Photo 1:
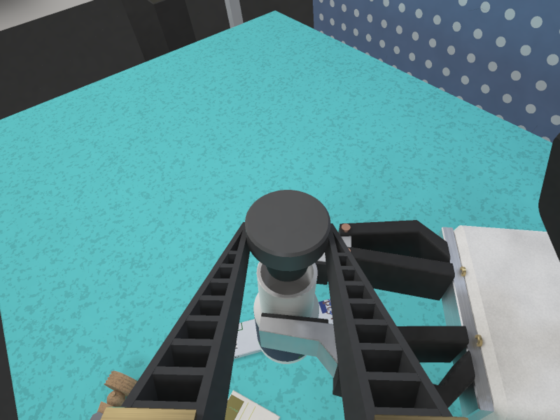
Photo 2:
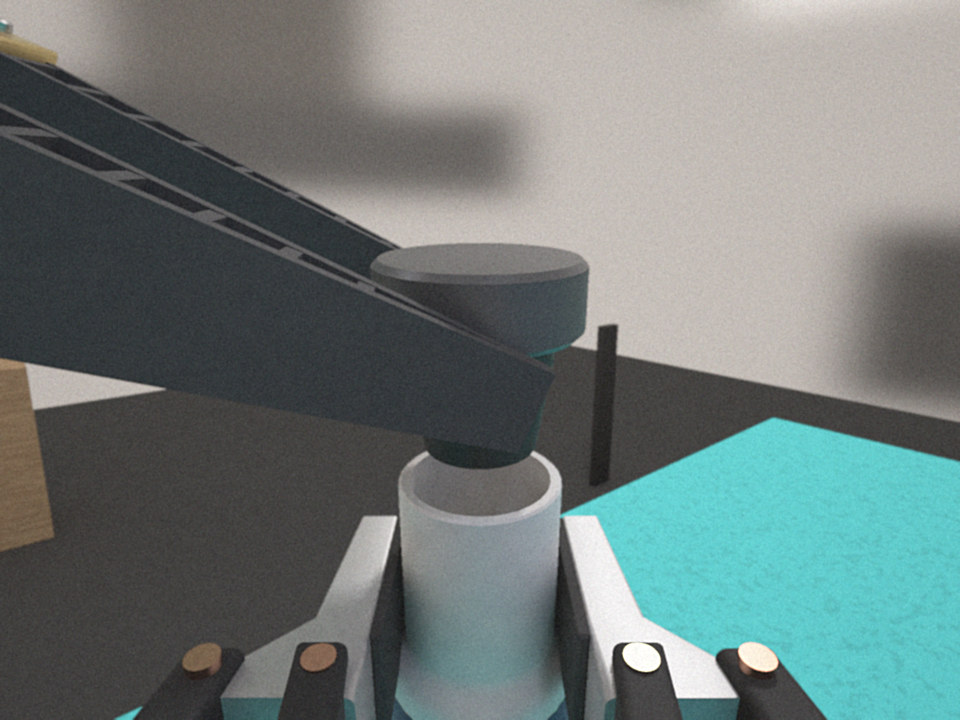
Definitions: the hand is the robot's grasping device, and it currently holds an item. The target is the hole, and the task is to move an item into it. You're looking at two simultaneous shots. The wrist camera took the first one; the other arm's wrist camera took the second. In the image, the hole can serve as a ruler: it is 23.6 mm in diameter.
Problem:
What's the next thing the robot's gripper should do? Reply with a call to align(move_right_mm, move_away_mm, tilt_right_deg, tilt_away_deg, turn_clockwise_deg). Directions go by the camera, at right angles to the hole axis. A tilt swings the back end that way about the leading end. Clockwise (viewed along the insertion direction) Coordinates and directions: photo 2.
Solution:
align(0.0, 0.0, 0, 0, 0)
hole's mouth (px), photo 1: (287, 270)
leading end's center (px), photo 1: (287, 263)
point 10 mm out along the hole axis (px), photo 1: (287, 258)
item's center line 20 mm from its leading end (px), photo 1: (287, 235)
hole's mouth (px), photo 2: (480, 476)
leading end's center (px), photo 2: (479, 442)
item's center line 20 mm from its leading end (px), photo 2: (479, 323)
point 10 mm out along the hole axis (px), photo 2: (480, 421)
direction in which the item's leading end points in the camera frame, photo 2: [0.00, 0.95, 0.32]
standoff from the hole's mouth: 6.3 mm
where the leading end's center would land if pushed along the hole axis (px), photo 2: (479, 476)
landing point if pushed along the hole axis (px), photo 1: (287, 270)

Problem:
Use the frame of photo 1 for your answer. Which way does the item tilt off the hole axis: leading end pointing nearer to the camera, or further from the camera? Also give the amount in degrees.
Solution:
0°
